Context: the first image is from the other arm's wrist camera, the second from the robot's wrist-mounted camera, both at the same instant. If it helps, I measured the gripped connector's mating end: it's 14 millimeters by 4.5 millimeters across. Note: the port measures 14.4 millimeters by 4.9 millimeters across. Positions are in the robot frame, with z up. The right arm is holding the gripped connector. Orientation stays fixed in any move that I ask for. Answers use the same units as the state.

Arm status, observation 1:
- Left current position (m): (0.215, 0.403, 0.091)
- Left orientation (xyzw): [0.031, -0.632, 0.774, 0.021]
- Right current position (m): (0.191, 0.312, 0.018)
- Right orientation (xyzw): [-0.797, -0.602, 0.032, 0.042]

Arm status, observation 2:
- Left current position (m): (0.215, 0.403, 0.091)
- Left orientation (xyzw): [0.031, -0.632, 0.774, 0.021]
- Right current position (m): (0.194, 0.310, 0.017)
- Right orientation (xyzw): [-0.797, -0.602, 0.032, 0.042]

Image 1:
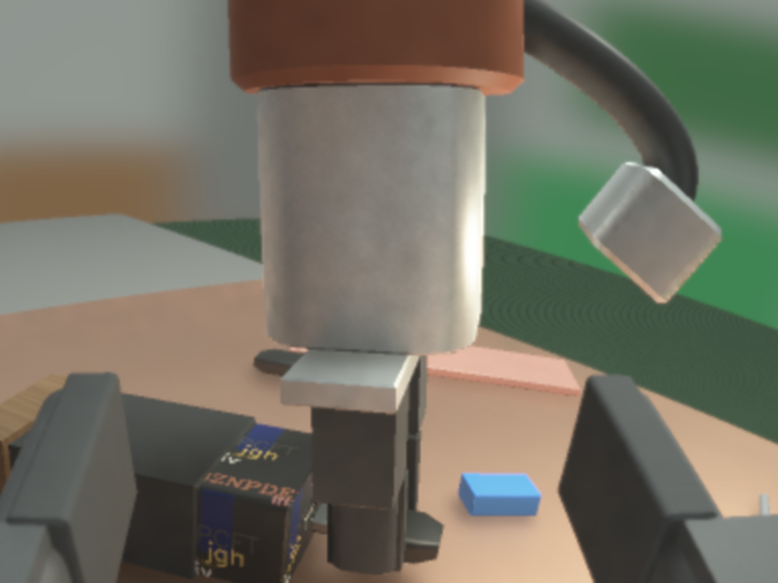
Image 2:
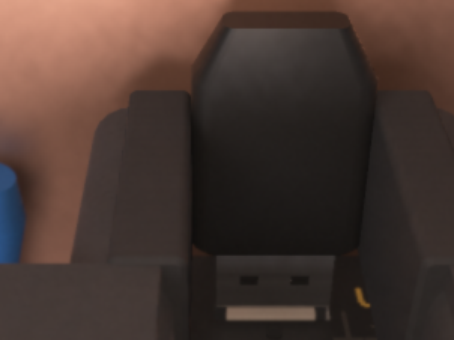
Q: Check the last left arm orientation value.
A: [0.031, -0.632, 0.774, 0.021]
